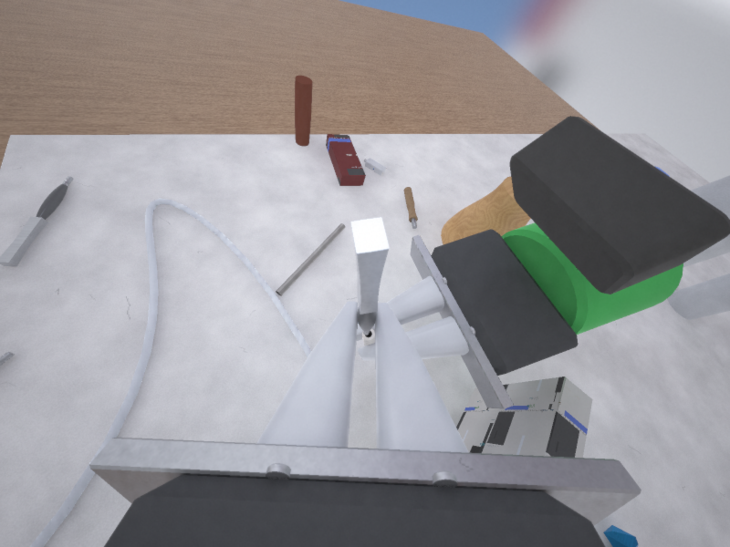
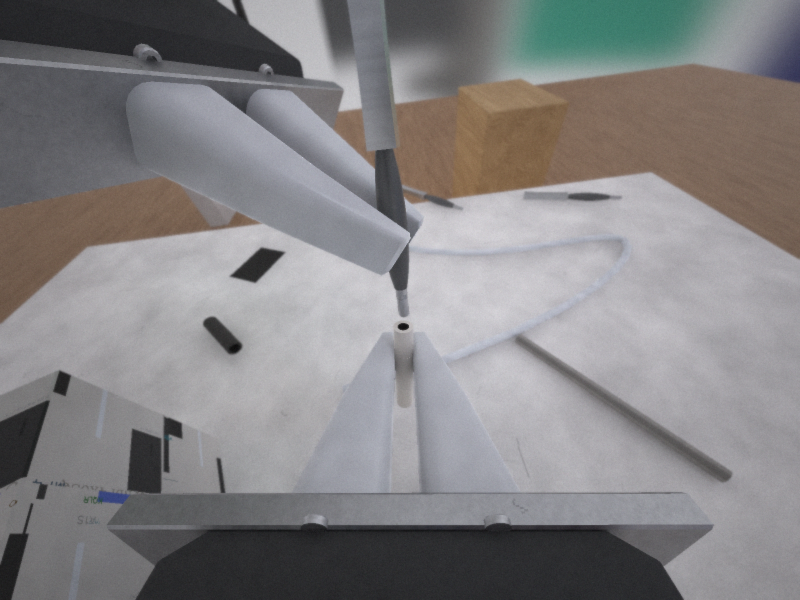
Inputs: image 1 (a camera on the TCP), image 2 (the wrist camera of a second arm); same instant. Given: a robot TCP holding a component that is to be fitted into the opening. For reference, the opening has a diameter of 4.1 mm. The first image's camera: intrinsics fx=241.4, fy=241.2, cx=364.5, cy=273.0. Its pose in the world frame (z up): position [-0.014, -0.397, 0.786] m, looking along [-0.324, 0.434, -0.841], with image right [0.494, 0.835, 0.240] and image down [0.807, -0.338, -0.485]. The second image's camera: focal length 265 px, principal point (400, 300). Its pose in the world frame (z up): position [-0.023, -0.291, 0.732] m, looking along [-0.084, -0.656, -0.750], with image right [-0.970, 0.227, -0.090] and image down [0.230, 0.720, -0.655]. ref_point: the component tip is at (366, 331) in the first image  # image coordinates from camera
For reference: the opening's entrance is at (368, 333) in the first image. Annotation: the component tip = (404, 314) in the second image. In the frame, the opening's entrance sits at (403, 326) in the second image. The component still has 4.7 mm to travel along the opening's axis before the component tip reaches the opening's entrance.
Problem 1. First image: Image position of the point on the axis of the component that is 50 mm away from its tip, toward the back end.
(367, 304)

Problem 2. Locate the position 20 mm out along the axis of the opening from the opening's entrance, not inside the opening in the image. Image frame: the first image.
(367, 323)

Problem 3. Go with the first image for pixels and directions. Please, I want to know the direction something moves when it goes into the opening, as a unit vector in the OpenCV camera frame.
[0.04, 0.48, 0.88]

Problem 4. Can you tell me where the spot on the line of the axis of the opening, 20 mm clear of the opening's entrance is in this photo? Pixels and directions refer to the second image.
(402, 277)

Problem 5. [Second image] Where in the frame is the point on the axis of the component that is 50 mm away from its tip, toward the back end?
(385, 156)

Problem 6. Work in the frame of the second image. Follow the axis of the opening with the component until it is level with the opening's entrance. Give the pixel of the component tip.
(404, 324)

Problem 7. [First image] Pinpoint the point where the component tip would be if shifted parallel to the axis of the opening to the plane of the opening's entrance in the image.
(366, 333)

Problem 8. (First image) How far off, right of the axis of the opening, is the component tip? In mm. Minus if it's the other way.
-1.1

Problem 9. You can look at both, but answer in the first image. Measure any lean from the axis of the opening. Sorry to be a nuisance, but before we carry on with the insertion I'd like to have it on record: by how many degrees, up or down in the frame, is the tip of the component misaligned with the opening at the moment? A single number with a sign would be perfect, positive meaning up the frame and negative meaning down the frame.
+4°

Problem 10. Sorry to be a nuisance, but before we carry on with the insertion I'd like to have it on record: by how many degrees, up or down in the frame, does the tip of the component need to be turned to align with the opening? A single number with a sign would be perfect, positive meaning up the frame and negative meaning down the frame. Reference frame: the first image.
-4°

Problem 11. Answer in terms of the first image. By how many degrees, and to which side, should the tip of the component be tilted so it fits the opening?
3° to the right
